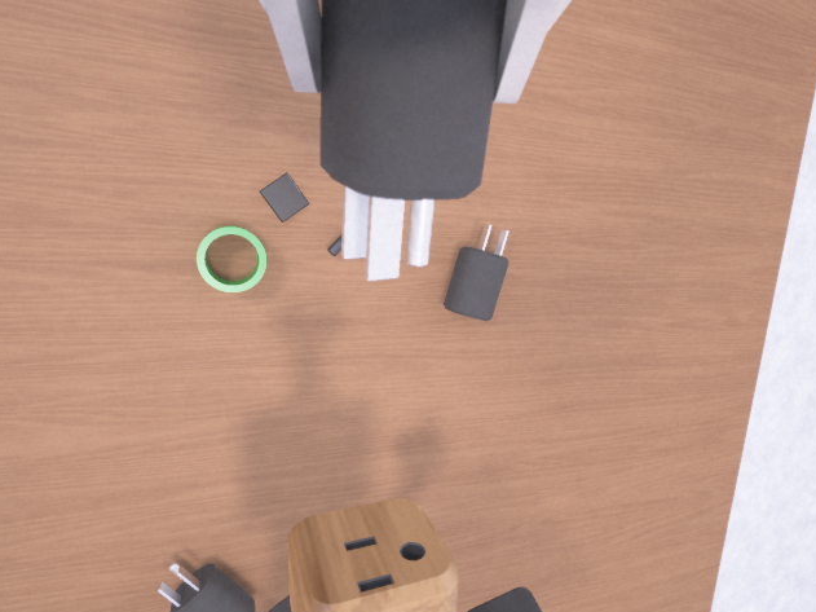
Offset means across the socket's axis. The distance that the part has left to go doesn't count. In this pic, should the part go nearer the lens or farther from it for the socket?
Nearer
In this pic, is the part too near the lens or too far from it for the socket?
Too far
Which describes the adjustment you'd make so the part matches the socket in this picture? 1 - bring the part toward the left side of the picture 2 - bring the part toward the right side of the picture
2
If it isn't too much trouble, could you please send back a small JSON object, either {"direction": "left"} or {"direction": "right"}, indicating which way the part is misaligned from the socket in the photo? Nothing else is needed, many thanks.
{"direction": "left"}
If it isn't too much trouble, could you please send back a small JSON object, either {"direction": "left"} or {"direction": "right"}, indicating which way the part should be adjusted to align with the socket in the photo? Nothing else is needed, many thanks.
{"direction": "right"}
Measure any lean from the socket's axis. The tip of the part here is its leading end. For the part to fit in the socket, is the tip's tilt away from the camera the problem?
Yes
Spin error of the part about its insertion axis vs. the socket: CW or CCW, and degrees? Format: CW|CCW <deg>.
CCW 8
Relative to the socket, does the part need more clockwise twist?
Yes.
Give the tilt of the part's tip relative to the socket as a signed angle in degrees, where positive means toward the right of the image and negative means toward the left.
-3°
